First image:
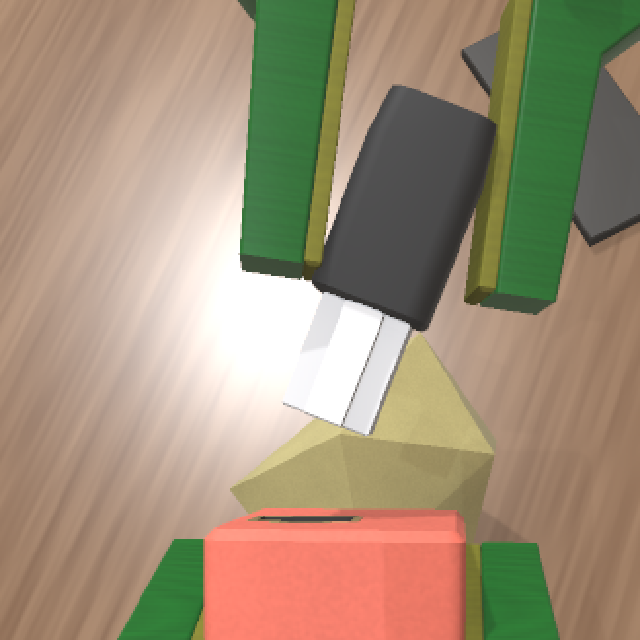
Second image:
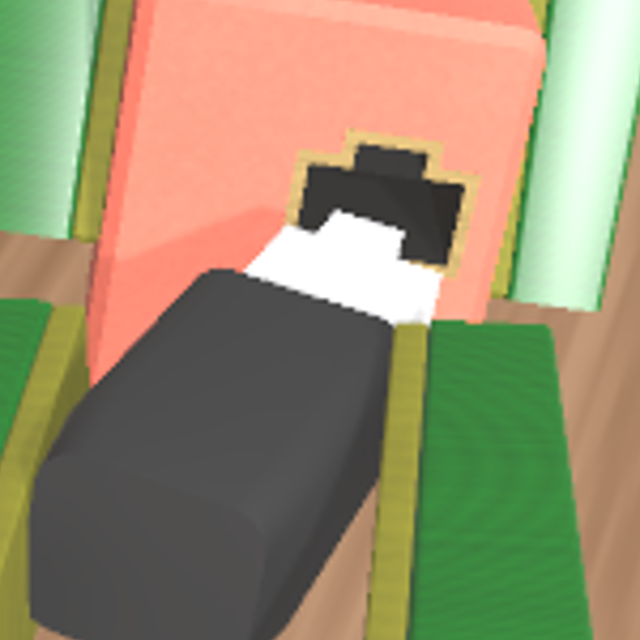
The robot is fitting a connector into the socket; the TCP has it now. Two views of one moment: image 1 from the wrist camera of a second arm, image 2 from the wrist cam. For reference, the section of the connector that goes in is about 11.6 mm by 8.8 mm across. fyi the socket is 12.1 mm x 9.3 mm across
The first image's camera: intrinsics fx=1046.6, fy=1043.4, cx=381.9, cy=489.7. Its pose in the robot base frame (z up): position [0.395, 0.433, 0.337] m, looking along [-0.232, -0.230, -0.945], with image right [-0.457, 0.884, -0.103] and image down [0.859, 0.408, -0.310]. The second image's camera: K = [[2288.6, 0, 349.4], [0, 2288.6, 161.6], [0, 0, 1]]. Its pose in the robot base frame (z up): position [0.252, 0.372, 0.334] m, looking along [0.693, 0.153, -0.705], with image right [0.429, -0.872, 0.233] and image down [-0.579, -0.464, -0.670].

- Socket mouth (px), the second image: [378, 215]
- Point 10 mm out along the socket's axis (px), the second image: [389, 277]
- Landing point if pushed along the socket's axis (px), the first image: [327, 519]

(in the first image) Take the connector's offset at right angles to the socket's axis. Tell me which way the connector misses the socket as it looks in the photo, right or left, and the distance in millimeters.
Right, 2.6 millimeters
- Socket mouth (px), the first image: [306, 518]
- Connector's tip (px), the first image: [327, 419]
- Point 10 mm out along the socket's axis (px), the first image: [306, 441]

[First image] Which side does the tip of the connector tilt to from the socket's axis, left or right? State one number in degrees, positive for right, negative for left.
-20.8
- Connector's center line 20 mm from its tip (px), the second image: [263, 409]

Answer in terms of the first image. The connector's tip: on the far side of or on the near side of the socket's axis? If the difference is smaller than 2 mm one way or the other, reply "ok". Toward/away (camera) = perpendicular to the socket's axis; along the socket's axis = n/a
ok

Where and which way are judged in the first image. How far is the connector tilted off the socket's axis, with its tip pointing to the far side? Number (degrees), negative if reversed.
4.4

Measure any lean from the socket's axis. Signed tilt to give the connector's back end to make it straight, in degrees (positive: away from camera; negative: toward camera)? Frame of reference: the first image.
+4.4°
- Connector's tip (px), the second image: [355, 289]
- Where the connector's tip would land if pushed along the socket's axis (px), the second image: [344, 208]

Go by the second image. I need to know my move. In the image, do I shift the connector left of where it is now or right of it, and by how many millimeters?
Right of it, 2.5 mm
